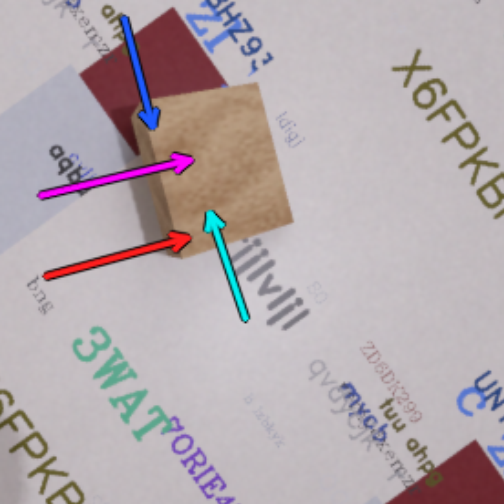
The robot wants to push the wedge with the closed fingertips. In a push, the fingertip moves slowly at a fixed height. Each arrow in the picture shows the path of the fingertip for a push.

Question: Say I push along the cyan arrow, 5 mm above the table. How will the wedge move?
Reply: It slides along with almost no turn.
